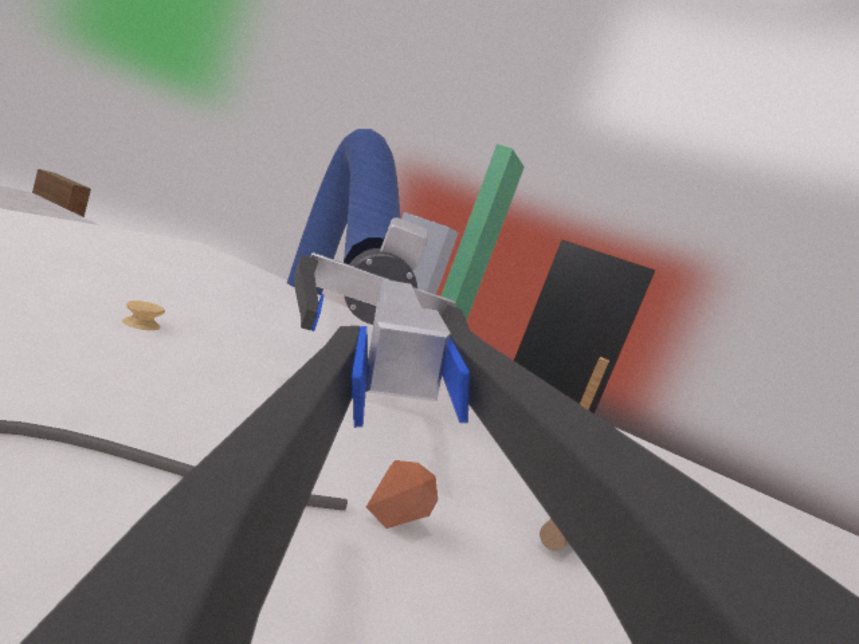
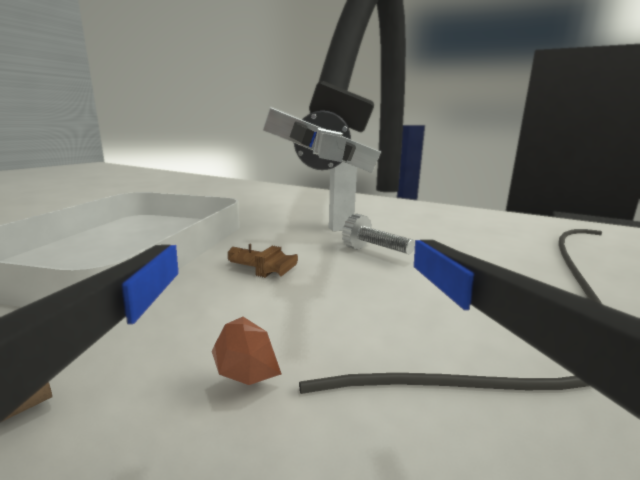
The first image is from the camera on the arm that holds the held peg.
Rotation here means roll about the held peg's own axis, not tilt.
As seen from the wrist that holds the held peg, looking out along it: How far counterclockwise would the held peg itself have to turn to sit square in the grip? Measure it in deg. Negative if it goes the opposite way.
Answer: 10
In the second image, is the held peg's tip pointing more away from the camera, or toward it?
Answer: toward
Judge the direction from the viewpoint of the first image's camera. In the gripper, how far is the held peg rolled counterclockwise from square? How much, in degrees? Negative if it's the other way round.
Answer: -10
